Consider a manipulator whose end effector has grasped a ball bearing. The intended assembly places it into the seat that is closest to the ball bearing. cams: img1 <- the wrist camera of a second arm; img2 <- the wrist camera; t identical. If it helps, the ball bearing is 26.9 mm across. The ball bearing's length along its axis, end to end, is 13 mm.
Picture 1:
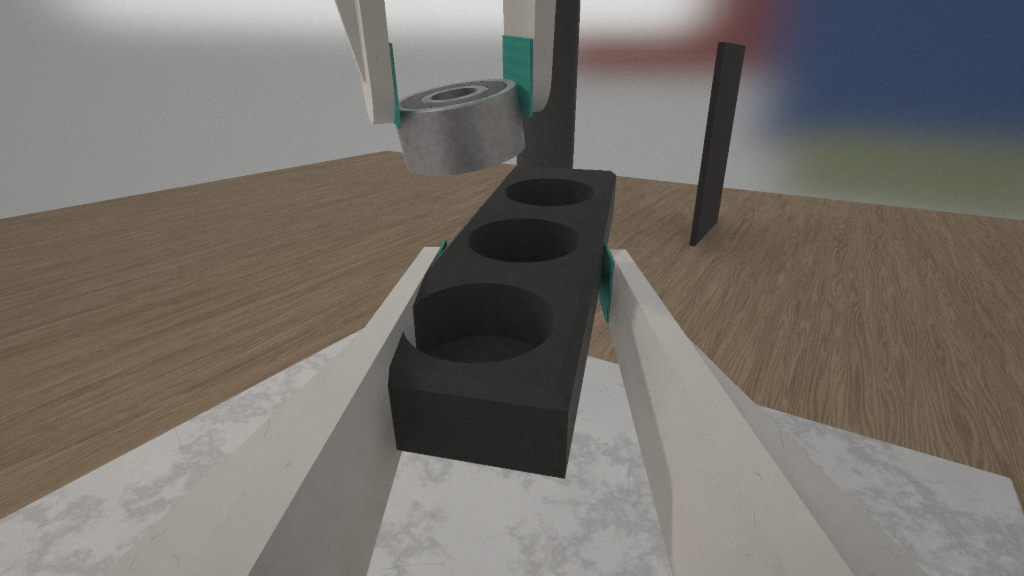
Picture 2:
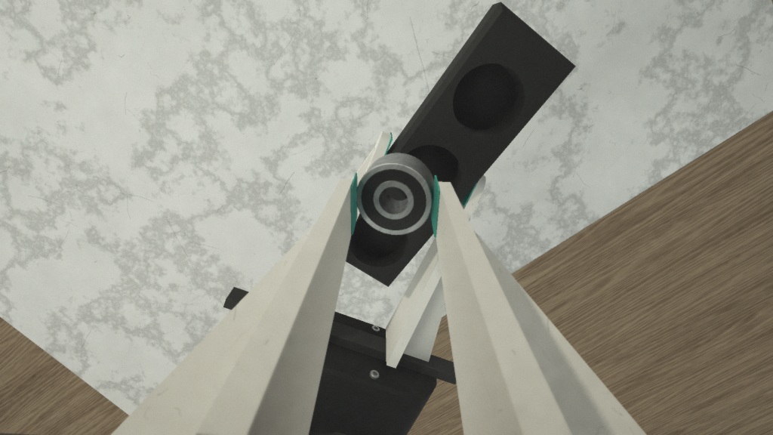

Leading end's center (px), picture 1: (465, 154)
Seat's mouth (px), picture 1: (523, 238)
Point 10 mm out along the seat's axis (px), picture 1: (523, 199)
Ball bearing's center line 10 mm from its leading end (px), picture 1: (456, 108)
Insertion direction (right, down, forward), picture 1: [0.01, 0.88, 0.47]
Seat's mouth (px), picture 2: (428, 177)
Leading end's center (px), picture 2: (399, 187)
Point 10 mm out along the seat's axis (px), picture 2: (430, 185)
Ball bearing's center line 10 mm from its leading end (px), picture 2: (394, 197)
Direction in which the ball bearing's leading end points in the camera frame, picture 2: [0.18, -0.41, 0.89]
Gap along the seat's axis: 21 mm
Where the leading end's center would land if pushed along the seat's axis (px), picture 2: (399, 170)
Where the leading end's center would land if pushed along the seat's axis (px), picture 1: (470, 242)
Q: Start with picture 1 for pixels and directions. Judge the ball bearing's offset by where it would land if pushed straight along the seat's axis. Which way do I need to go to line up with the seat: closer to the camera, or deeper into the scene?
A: Deeper into the scene.
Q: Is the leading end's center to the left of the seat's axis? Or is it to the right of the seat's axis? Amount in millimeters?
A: Left, 13 mm
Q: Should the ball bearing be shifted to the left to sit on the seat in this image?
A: No
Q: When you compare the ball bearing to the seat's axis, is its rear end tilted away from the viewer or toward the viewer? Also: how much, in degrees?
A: Toward, 3 degrees
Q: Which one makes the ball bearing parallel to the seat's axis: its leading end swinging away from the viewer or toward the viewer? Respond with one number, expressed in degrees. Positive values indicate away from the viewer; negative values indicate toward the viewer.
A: -3
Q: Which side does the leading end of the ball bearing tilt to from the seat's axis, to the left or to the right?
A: Right
